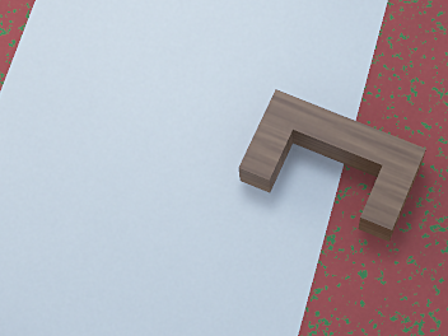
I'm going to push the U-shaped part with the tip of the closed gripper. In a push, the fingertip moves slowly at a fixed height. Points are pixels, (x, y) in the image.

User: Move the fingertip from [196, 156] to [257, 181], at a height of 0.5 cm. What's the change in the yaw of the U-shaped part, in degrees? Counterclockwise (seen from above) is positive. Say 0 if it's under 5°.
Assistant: 14
